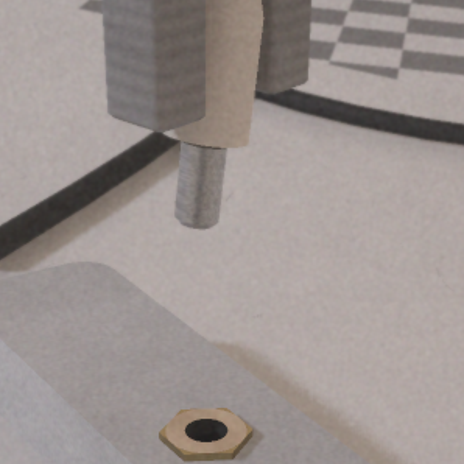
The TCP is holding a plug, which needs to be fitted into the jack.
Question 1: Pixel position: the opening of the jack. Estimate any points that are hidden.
[206, 430]
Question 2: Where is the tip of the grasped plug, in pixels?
[196, 224]
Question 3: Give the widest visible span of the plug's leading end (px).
31 px
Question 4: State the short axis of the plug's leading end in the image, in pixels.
9 px
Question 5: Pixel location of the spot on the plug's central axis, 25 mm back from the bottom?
[217, 15]
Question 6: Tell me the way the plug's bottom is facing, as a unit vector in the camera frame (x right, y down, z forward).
[-0.18, 0.90, 0.41]
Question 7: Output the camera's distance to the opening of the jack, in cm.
15.8 cm
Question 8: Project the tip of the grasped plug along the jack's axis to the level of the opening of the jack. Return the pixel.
[198, 426]
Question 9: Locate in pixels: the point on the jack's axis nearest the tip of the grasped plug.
[205, 228]
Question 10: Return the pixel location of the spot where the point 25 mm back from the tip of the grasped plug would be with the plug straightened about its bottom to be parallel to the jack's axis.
[193, 18]
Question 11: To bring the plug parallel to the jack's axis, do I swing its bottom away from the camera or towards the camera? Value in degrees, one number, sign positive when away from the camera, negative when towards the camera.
+7.7
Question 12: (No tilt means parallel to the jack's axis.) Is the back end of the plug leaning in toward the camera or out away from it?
away
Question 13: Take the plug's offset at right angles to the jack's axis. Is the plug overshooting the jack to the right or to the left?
left
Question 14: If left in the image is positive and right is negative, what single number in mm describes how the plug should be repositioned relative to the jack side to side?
-1 mm
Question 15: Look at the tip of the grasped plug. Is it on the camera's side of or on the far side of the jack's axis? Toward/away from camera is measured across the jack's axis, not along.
Far side
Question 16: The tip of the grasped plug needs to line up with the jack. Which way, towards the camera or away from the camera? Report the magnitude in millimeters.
Towards, 1 mm
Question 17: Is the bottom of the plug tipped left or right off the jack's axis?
Left
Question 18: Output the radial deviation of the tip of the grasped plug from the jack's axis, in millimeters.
1 mm
